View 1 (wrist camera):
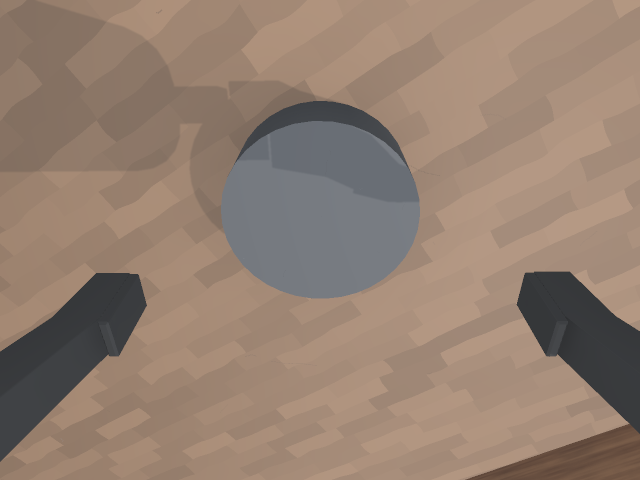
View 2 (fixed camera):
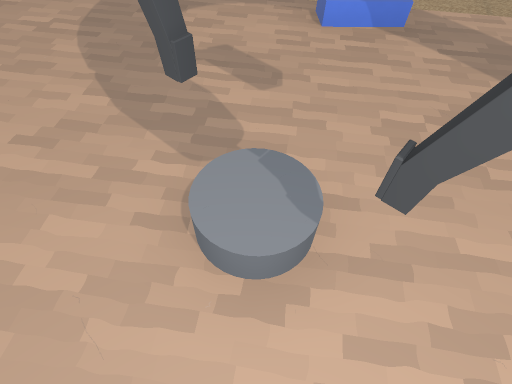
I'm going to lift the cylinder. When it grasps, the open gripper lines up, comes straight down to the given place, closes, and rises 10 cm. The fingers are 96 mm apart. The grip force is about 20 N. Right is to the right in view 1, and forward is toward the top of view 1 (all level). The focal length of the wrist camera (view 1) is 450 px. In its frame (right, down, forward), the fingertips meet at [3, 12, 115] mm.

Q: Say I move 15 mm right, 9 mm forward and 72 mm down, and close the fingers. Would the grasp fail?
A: Yes.

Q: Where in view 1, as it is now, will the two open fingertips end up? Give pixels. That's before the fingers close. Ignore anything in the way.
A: [245, 157] and [496, 155]

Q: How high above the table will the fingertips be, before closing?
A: -1 mm

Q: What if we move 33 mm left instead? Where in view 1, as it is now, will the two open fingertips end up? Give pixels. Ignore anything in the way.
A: [16, 288] and [389, 287]

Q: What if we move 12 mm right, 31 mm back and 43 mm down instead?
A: [232, 288] and [491, 287]
